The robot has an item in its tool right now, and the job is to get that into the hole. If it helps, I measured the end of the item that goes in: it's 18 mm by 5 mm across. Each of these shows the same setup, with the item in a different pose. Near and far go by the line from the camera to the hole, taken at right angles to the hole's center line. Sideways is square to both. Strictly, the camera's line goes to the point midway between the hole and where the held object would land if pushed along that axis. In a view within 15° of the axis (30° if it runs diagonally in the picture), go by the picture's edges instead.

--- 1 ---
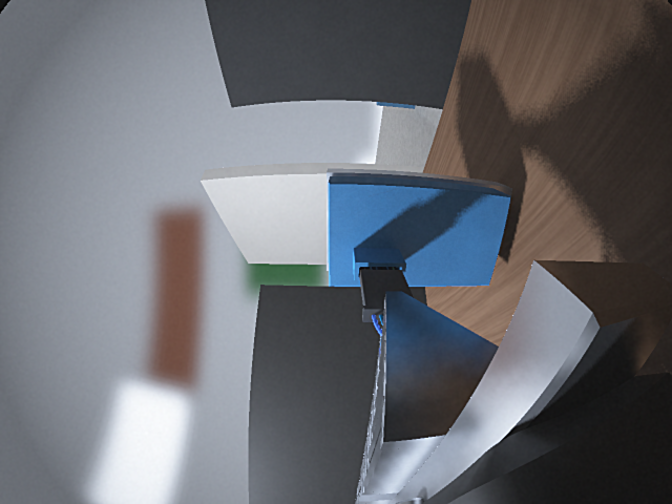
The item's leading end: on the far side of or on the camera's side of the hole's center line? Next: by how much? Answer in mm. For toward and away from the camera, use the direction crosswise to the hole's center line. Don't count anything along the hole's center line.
0.0 mm
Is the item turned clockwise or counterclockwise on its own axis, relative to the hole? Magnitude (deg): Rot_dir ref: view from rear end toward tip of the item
0.0 degrees
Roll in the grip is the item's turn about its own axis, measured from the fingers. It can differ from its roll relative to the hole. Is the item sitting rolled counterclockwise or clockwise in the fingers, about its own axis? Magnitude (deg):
0.0 degrees
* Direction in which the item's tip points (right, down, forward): [0.00, -0.45, 0.89]

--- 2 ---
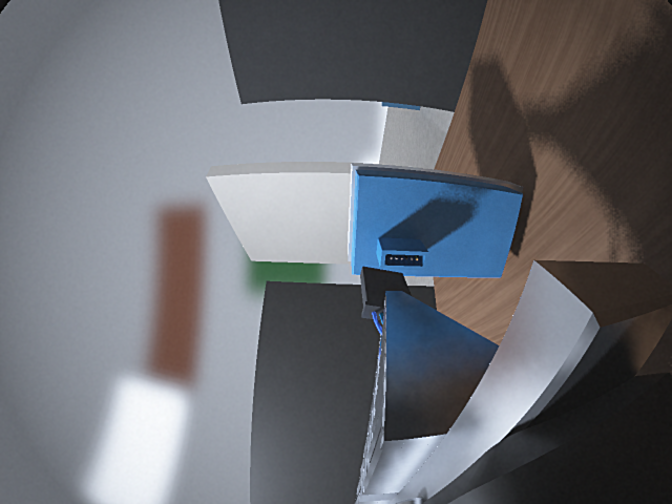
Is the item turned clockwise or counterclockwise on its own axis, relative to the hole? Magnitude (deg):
Clockwise, 8.9 degrees
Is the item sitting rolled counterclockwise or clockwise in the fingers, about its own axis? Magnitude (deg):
Clockwise, 9.8 degrees
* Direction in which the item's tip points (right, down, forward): [0.02, -0.45, 0.89]

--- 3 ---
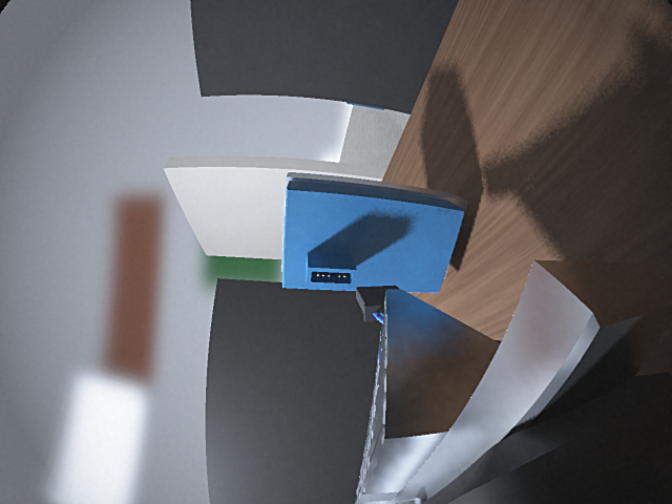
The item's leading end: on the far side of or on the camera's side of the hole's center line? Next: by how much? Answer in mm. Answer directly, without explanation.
Far side, 7.6 mm
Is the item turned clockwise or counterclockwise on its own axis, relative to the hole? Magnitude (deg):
Counterclockwise, 6.4 degrees
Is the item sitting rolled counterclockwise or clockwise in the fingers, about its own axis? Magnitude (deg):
Counterclockwise, 0.5 degrees
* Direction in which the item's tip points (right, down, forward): [-0.07, -0.14, 0.99]

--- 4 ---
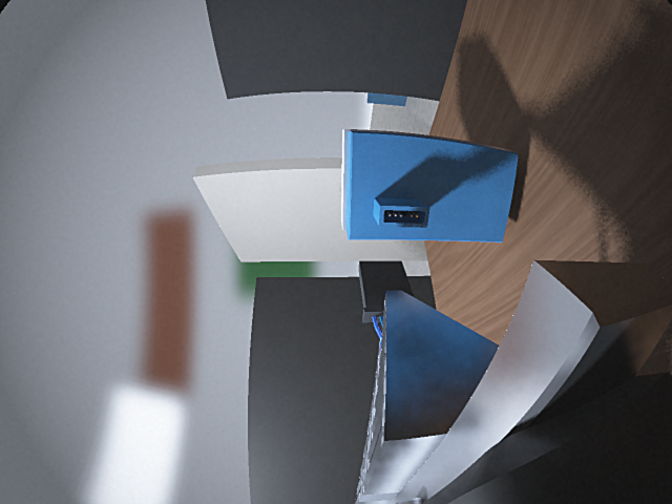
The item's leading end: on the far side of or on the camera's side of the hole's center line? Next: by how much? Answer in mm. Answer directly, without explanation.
Far side, 8.6 mm
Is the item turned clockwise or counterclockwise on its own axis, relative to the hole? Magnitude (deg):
0.0 degrees
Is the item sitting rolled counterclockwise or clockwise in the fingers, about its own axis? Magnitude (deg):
0.0 degrees
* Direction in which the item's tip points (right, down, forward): [-0.03, -0.61, 0.79]
